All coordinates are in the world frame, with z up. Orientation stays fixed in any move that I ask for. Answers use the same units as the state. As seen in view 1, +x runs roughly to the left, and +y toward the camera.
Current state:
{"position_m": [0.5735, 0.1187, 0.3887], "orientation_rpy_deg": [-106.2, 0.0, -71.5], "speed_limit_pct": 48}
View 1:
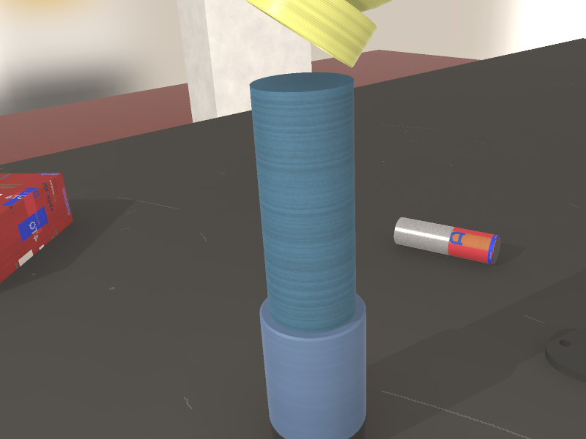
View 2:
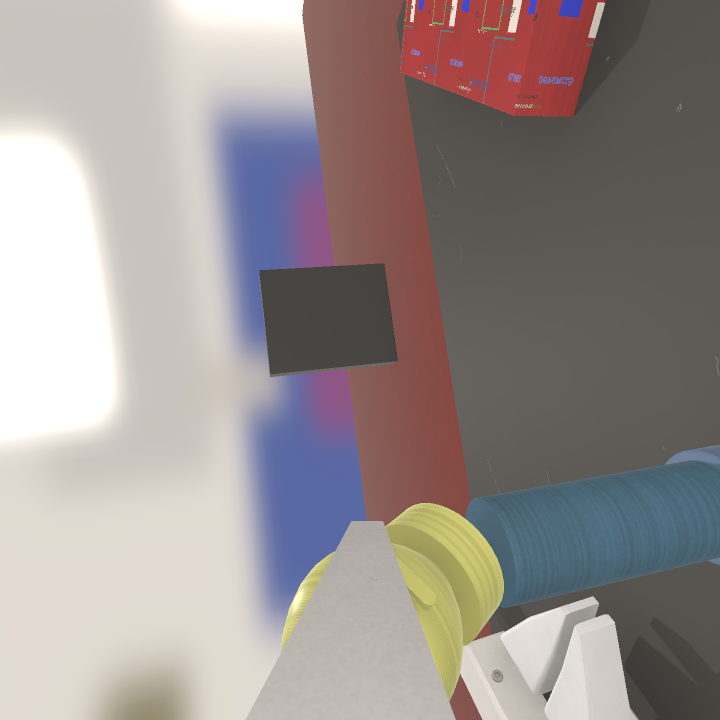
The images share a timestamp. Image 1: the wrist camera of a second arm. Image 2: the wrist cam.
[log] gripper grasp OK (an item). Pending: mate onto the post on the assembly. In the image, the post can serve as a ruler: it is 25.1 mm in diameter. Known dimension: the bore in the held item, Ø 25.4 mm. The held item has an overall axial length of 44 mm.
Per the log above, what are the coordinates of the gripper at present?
[0.5735, 0.1187, 0.3887]
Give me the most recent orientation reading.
[-106.2, 0.0, -71.5]
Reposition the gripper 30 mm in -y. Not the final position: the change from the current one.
[0.0000, -0.0300, 0.0000]
